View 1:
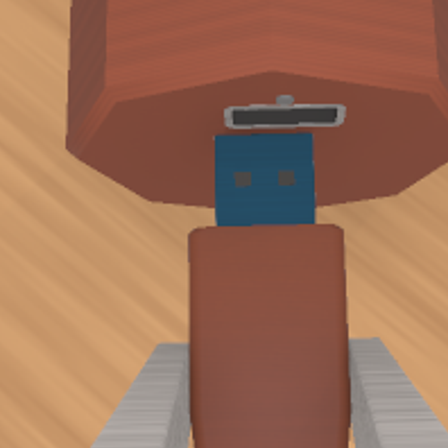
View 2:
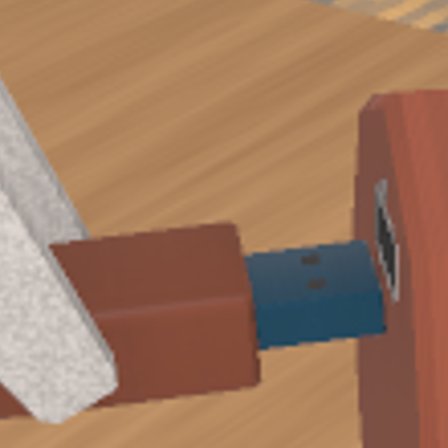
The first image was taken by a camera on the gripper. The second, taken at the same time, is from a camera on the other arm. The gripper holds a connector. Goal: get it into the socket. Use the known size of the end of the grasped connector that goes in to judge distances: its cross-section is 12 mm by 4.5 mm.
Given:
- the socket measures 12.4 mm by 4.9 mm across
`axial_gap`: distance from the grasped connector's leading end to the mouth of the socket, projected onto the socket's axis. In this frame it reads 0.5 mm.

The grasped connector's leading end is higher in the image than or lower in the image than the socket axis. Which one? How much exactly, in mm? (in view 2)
4.0 mm lower
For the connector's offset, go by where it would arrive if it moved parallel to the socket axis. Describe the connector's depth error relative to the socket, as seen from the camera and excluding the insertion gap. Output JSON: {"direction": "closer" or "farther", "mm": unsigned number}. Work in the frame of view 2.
{"direction": "farther", "mm": 4.7}
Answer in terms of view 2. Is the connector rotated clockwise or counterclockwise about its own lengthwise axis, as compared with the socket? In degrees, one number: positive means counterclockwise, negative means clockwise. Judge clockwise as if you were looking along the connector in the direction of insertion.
0
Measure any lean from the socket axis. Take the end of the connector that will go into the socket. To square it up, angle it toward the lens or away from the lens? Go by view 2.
Away from the lens
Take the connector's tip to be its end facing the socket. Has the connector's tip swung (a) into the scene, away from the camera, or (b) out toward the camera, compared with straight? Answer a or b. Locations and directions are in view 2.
b
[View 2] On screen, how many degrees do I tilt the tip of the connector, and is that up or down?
4°, down
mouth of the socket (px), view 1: (284, 116)
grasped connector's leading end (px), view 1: (263, 138)
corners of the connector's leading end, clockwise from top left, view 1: (214, 134), (312, 131), (311, 142), (215, 145)
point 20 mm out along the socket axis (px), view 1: (289, 279)
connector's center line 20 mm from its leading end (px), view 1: (267, 299)
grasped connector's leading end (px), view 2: (376, 285)
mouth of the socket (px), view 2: (385, 242)
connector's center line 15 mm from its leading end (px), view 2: (216, 306)
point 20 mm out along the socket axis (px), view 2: (168, 254)
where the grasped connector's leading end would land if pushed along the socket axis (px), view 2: (382, 285)
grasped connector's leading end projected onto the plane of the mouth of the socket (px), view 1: (263, 134)
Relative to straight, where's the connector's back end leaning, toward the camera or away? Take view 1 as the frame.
It's leaning away from the camera.
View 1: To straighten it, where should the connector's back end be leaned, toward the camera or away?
It should be leaned toward the camera.
